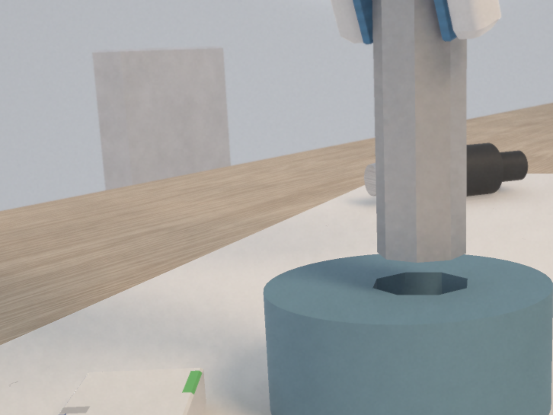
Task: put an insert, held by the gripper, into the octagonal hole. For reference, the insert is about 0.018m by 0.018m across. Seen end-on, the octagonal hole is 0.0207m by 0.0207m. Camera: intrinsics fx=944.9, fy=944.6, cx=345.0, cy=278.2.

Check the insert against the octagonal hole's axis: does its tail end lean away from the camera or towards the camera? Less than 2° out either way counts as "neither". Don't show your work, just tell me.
neither
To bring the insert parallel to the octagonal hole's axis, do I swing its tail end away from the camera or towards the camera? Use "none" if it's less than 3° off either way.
none
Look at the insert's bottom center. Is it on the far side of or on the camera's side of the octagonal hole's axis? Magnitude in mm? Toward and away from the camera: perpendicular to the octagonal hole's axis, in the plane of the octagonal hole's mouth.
3.5 mm to the camera's side
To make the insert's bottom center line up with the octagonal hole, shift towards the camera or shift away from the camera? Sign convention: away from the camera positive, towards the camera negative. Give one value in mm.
3.5
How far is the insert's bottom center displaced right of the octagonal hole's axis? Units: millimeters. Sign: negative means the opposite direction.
0.3
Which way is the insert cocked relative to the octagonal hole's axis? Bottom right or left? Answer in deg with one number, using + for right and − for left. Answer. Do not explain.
0
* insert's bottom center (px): [421, 252]
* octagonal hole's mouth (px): [420, 283]
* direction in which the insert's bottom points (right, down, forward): [0.03, 0.97, 0.24]
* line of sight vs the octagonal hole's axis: 76°
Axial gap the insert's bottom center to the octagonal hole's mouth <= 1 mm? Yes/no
no
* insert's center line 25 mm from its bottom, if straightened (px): [419, 137]
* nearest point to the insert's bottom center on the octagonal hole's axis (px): [420, 249]
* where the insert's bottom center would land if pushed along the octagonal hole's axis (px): [421, 287]
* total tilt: 1°
